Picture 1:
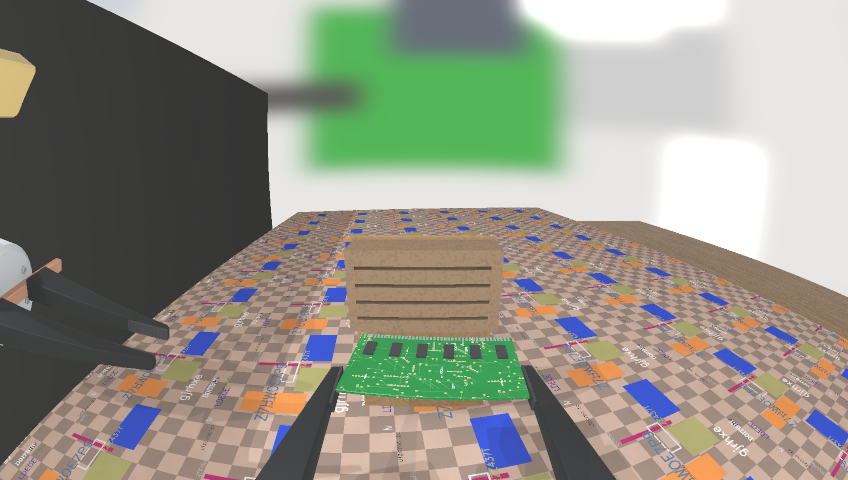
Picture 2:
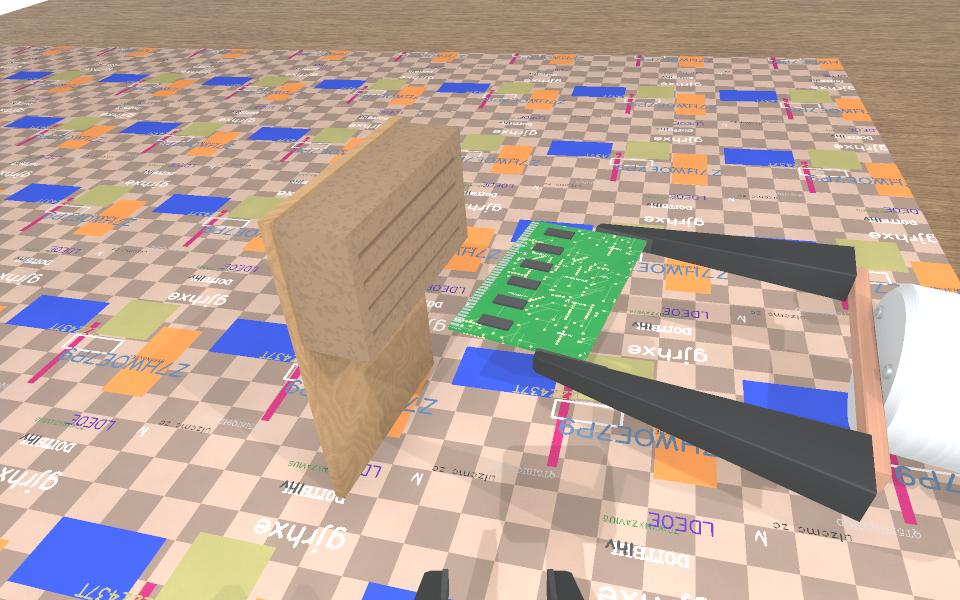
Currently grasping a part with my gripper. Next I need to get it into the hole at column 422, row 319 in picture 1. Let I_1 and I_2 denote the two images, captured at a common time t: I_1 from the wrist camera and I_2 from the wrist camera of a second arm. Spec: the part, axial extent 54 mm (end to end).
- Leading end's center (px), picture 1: (436, 337)
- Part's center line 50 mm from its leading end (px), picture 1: (431, 392)
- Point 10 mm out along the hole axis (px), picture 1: (422, 326)
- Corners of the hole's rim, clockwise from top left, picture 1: (359, 316), (486, 316), (485, 319), (359, 319)
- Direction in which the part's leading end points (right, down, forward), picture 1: [0.07, -0.23, 0.97]
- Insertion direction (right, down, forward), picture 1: [0.00, -0.24, 0.97]
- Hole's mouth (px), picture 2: (421, 274)
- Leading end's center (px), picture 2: (494, 269)
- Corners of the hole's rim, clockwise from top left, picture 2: (459, 225), (459, 229), (375, 334), (374, 329)
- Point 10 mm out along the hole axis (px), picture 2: (442, 277)
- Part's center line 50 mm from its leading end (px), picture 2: (609, 293)
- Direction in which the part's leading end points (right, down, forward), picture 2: [-0.90, -0.21, 0.38]
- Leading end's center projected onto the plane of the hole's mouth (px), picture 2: (428, 258)
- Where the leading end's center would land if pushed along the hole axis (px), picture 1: (434, 314)
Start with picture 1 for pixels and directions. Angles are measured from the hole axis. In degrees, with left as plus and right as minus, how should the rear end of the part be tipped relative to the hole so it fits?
-4°
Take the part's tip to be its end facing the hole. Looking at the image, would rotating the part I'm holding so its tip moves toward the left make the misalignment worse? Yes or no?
No
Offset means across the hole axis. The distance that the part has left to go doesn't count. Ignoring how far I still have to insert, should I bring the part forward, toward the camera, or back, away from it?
I should bring it back.
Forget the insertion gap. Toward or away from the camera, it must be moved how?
Away from the camera
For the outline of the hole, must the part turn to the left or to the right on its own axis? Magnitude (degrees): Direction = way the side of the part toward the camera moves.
0°
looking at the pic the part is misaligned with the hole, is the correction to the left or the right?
to the left
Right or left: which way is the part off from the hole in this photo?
It's off to the right.
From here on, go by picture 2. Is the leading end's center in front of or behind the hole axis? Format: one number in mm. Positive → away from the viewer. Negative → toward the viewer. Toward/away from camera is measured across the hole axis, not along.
4.3
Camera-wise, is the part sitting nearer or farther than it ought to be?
farther
